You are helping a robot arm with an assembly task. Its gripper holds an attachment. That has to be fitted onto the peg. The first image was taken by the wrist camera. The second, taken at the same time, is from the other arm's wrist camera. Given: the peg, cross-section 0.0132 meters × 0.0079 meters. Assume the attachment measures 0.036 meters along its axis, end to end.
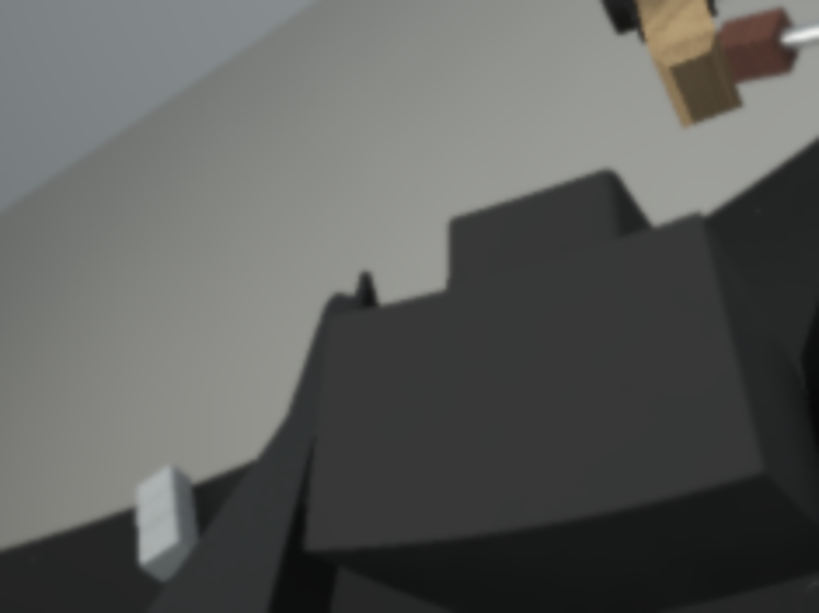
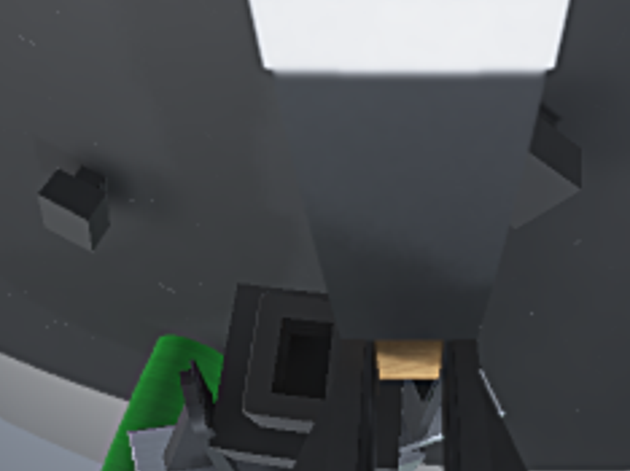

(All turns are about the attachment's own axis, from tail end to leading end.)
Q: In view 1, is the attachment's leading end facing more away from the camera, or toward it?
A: Away
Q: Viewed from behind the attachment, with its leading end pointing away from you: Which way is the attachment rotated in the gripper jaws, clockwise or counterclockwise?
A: Counterclockwise
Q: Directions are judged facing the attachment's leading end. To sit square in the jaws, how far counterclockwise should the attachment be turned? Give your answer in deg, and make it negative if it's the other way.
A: +23
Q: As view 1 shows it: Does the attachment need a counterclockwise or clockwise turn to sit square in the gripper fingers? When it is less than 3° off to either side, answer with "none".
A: Clockwise
